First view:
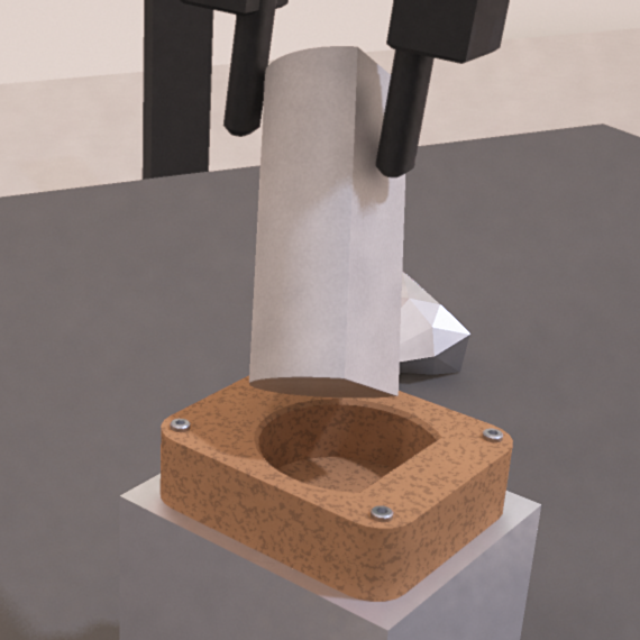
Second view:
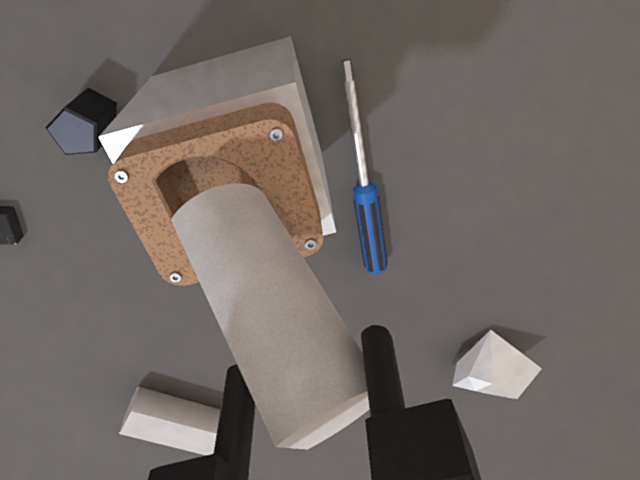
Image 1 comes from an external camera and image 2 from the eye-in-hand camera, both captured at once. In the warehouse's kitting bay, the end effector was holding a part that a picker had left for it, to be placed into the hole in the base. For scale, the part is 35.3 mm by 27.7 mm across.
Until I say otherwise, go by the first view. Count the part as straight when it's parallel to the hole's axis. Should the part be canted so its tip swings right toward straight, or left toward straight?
Left
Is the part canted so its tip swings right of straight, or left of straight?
Right
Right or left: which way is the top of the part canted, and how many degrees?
Left, 2 degrees
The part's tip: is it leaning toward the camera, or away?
toward
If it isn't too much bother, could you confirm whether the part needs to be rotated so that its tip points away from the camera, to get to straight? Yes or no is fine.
Yes
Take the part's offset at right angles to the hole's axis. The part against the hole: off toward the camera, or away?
away
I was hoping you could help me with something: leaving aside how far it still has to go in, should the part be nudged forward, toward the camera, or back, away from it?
forward
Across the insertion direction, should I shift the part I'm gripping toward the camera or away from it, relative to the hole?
I should shift it toward the camera.
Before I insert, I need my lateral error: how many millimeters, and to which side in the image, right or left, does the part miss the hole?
5.4 mm, left
